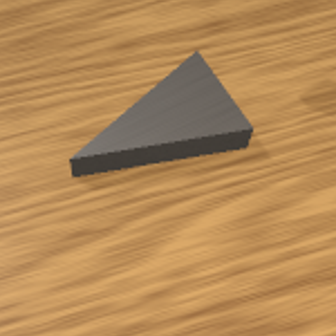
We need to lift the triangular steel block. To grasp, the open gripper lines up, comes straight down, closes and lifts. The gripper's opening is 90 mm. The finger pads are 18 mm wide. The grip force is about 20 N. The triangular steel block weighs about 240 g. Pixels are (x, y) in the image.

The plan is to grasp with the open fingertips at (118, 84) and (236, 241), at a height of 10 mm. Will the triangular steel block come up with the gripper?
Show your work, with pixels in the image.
Way in: clear.
The fingers overlap it by 8 mm from their tips.
Width at the pads: 28 mm
Once gripped, the pads press on it about 15° from head-on.
Weight: about 240 g
Center of mass: (173, 121), 10 mm horizontally from the middle of where it's gripped
The pads can hold that.
Answer: Yes
